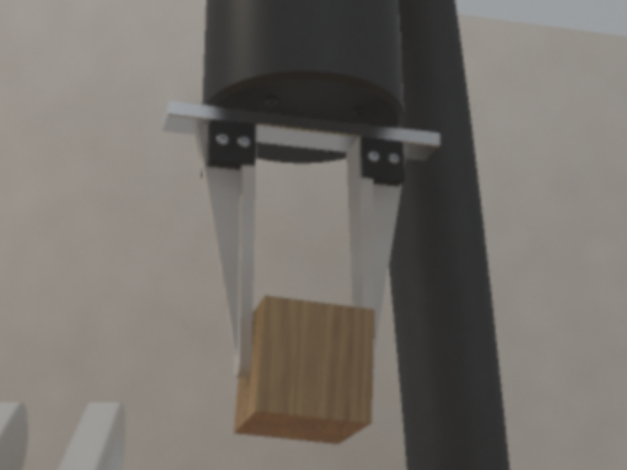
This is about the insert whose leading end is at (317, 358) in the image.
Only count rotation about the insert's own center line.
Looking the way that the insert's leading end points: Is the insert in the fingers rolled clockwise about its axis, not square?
No
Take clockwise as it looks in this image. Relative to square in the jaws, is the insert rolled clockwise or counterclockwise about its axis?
Clockwise
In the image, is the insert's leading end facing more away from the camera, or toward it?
Toward
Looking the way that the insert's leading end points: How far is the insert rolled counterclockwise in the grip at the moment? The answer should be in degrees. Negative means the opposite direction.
+4
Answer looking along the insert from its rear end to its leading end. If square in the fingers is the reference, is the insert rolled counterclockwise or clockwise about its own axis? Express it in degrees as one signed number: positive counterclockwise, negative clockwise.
+4
